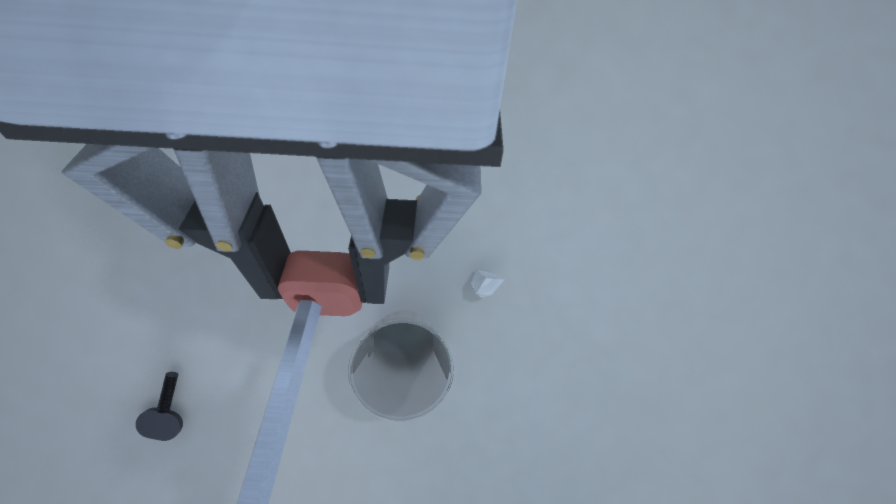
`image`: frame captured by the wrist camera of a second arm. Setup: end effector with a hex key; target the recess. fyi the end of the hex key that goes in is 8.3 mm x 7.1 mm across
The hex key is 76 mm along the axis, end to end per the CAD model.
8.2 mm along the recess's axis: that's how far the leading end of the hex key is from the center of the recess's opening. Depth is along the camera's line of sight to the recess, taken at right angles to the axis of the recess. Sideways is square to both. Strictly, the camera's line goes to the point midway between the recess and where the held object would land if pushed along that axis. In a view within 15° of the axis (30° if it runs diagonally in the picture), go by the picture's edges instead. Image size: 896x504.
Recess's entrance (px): (303, 301)
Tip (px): (310, 304)
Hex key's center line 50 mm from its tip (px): (260, 475)
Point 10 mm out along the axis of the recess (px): (297, 325)
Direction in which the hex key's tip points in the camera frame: [0.06, -0.83, 0.56]
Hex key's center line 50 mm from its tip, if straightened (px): (265, 474)
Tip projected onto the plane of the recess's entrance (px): (315, 283)
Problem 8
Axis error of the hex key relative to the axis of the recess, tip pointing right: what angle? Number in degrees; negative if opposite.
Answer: 1
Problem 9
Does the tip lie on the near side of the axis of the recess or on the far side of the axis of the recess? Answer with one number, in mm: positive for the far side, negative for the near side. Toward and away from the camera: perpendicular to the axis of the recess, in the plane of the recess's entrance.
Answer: -14.5
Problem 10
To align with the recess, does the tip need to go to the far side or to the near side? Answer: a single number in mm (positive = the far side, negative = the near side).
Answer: 14.5
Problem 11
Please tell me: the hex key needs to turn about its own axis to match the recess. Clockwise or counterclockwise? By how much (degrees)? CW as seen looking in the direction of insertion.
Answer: Clockwise, 4 deg
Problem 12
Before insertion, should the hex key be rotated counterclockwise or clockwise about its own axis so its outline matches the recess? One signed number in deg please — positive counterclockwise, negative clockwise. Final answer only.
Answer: -4
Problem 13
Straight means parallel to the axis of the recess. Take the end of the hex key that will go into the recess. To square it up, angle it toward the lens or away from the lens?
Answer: Away from the lens
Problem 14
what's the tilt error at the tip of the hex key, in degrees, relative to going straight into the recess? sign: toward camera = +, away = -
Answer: +3°
